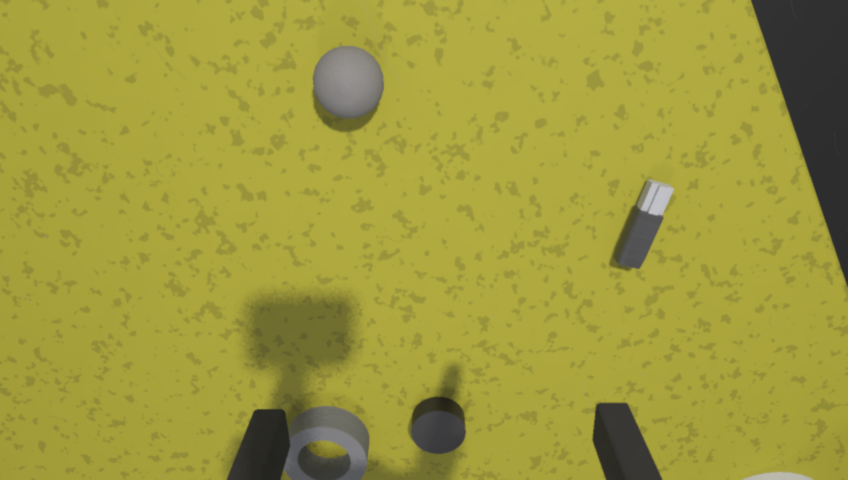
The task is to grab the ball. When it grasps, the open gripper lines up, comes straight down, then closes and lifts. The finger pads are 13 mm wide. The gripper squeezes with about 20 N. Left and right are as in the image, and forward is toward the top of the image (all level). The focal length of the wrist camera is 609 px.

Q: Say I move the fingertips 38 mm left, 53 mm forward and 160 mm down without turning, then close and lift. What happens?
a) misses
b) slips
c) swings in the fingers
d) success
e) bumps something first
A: d

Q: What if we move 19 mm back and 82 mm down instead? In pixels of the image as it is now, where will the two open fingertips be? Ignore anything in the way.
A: (337, 320) and (535, 316)

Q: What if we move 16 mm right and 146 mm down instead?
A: (389, 213) and (551, 209)

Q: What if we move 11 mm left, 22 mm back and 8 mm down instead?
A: (262, 470) and (536, 466)

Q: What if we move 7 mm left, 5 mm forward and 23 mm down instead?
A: (279, 359) and (551, 353)

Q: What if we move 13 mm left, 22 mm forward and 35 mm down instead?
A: (262, 284) and (527, 278)

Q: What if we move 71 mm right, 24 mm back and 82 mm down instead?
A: (521, 333) and (718, 328)
